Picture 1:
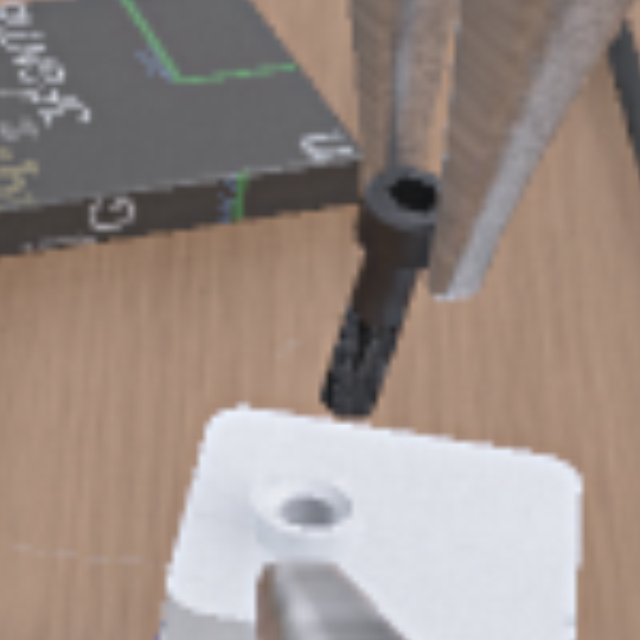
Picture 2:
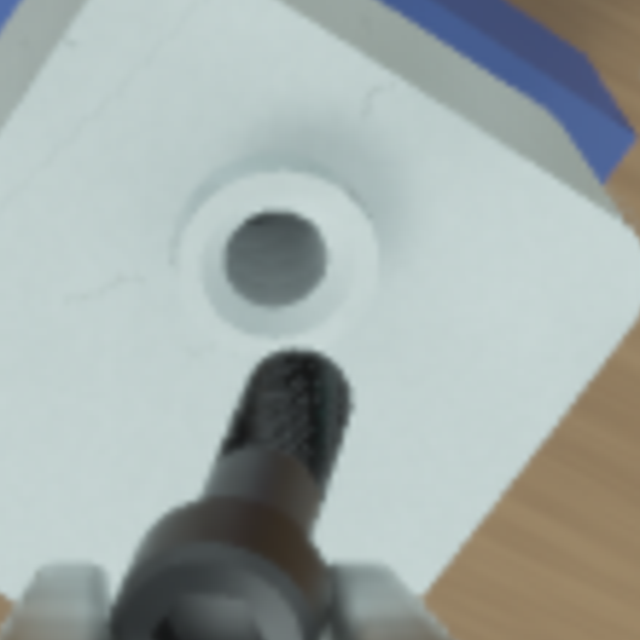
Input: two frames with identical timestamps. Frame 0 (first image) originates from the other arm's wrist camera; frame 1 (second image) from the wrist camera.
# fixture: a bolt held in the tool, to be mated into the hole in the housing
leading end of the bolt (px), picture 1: [347, 400]
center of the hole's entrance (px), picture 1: [308, 502]
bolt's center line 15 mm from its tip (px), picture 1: [381, 297]
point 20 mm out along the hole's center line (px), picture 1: [332, 342]
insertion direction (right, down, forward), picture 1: [-0.03, 0.84, 0.54]
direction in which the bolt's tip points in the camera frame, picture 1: [-0.10, 0.69, 0.72]
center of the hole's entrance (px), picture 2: [278, 267]
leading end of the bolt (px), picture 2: [299, 395]
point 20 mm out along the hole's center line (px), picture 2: [315, 405]
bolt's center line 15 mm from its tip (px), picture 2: [257, 512]
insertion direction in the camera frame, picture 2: [0.00, -0.40, 0.92]
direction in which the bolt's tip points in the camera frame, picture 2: [0.24, -0.38, 0.90]
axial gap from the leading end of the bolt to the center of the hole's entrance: 12 mm
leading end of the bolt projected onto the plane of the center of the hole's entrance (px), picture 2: [277, 311]
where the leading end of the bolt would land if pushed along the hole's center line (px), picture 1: [332, 498]
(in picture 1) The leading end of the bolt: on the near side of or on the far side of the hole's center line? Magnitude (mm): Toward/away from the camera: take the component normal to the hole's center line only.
1 mm to the far side
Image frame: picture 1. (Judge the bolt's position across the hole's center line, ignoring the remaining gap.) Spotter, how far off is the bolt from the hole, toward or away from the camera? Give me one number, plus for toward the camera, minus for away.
-1 mm
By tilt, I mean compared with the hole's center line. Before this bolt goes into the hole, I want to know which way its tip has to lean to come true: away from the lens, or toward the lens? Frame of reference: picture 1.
Toward the lens
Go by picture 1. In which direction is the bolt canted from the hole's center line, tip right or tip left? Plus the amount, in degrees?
7 deg left
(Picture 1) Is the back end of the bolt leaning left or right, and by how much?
Right, 7°
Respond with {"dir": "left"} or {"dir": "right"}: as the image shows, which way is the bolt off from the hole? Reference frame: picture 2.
{"dir": "left"}
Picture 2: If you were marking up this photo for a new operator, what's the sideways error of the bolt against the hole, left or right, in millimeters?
Left, 1 mm
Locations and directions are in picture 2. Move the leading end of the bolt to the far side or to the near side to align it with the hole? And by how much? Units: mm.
3 mm to the near side
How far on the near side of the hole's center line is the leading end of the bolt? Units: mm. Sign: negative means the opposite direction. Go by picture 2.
-3
